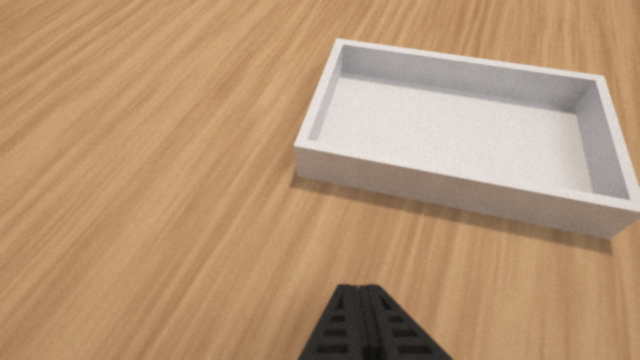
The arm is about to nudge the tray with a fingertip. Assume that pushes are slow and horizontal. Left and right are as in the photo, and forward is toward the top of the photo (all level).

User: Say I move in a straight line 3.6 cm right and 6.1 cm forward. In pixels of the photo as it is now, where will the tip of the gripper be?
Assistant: (440, 141)

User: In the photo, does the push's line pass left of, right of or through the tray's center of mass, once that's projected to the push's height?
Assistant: Through it

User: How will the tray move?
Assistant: It slides along with almost no turn.

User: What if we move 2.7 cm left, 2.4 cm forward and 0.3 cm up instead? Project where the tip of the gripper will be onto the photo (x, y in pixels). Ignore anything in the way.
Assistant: (271, 221)

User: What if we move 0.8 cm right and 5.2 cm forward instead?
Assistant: (370, 159)

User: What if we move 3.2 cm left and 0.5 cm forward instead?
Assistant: (252, 279)
